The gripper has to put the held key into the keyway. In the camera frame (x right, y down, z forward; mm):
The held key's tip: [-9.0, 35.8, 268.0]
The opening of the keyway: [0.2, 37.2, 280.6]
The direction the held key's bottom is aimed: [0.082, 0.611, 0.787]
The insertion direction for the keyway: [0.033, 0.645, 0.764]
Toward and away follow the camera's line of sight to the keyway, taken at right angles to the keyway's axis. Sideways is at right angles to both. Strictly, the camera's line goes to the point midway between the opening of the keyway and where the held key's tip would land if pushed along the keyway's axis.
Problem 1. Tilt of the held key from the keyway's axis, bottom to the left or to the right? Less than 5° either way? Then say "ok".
ok
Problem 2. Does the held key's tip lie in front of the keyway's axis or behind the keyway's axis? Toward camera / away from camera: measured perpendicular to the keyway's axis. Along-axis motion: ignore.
In front
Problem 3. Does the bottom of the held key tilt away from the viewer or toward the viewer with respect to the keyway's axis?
Away
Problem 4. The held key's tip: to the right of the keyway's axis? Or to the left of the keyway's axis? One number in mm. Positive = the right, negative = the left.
-9
